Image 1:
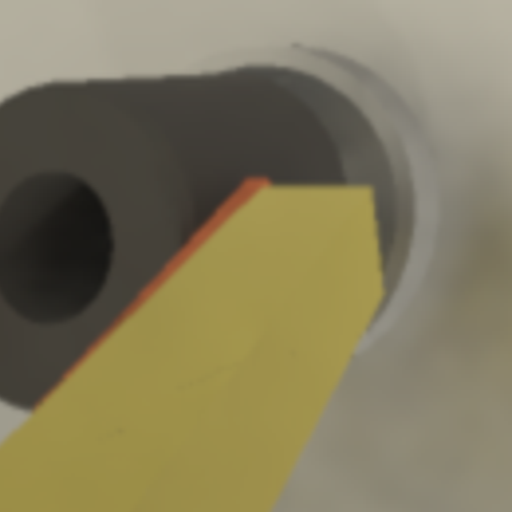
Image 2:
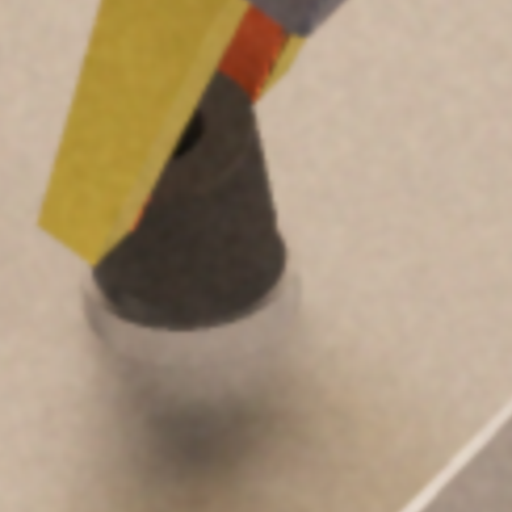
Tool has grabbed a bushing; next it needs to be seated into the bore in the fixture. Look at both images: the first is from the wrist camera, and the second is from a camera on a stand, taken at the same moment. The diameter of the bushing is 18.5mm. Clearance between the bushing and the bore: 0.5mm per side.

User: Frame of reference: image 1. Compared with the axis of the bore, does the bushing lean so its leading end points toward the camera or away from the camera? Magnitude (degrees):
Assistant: 12 degrees toward
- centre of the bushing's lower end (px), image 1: (224, 218)
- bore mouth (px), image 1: (253, 214)
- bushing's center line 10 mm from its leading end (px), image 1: (117, 236)
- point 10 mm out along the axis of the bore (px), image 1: (181, 227)
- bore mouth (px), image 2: (189, 258)
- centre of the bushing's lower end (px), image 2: (184, 232)
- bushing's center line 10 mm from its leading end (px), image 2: (169, 165)
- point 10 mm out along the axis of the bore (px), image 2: (182, 179)
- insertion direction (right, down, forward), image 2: [0.05, 0.80, 0.59]
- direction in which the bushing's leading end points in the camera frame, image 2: [0.14, 0.68, 0.73]
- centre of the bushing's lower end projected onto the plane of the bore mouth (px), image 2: (187, 260)
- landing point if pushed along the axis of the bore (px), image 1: (249, 214)
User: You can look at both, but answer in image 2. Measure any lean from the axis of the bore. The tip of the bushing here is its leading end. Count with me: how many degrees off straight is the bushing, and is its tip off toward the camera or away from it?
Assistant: 10 degrees, away from the camera.
